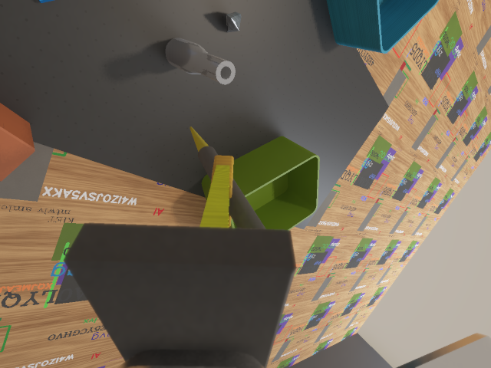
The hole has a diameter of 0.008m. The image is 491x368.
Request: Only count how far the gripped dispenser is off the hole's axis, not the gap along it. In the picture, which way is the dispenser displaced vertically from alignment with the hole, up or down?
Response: Down
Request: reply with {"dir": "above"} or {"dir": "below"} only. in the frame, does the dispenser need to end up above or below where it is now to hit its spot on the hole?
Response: {"dir": "above"}
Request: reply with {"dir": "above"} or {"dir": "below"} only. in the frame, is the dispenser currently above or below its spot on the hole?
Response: {"dir": "below"}
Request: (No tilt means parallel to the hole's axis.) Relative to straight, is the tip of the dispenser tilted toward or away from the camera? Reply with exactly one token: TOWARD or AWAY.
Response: AWAY
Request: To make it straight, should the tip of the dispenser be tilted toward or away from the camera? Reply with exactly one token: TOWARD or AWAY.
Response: TOWARD
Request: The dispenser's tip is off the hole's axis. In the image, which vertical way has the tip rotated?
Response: Up
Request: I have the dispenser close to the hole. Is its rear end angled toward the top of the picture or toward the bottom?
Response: Bottom
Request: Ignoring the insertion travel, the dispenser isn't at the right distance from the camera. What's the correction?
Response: Move it farther from the camera.
